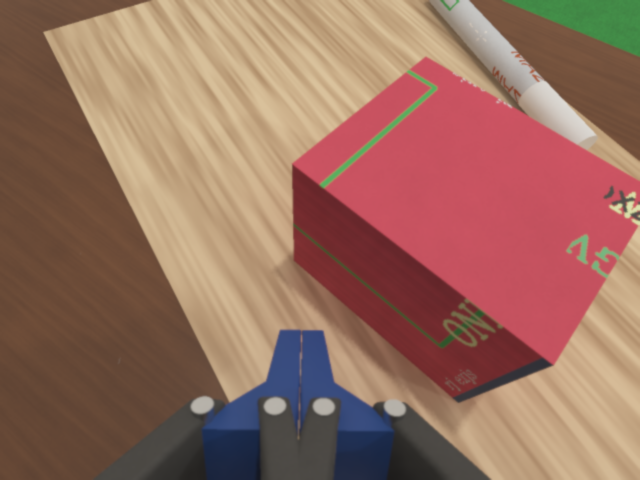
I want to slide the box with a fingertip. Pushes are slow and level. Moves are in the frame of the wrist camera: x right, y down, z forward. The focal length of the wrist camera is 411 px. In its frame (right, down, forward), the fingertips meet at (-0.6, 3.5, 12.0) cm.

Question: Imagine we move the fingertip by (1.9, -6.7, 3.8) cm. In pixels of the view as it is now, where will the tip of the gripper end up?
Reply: (355, 155)

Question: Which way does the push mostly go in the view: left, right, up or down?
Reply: up

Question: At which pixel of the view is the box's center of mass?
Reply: (442, 232)

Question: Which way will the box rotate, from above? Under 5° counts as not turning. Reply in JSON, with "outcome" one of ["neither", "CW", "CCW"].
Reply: {"outcome": "CW"}
